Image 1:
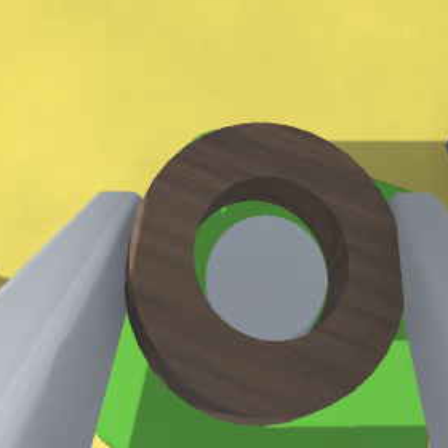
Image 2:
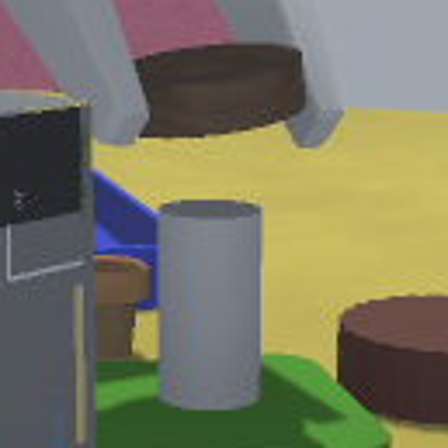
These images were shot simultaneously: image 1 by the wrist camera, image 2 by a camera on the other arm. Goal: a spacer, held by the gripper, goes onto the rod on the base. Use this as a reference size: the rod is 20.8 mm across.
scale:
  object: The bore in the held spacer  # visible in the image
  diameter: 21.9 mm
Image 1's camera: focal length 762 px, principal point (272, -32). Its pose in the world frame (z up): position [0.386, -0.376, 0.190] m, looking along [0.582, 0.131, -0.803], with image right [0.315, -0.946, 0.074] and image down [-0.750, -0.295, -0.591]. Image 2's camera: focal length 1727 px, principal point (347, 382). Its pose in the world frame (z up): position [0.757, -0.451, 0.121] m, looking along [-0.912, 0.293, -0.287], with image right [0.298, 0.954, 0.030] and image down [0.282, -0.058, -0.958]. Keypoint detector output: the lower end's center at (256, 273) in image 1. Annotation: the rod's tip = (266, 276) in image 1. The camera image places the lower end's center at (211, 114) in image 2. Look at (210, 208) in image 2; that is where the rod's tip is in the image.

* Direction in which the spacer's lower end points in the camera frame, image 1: [-0.23, 0.58, 0.78]
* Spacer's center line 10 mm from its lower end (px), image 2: (204, 65)
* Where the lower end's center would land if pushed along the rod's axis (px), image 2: (210, 203)
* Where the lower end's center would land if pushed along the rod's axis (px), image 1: (250, 303)

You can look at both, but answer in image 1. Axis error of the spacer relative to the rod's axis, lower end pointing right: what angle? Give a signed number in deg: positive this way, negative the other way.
-8.9

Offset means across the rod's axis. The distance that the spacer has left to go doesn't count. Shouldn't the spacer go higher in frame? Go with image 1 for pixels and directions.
Yes

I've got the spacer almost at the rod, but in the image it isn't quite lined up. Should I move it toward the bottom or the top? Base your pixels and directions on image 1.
top
